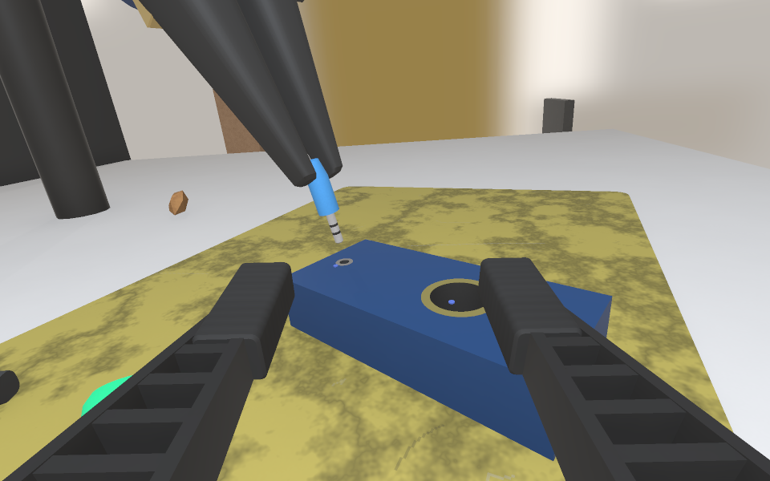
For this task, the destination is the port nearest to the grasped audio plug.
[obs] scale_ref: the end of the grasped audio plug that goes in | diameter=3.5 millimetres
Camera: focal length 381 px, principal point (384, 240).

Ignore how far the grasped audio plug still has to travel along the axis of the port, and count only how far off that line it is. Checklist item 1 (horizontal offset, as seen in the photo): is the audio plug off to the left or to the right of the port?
Left
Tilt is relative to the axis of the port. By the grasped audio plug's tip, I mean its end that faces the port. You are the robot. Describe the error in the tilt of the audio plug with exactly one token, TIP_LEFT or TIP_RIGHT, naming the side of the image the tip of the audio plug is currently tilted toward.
TIP_RIGHT
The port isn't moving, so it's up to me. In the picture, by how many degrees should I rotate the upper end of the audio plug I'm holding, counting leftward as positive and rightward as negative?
-11°
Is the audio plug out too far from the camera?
Yes
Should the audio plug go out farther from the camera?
No
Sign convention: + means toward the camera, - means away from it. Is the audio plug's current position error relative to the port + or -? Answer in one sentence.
The error is -.
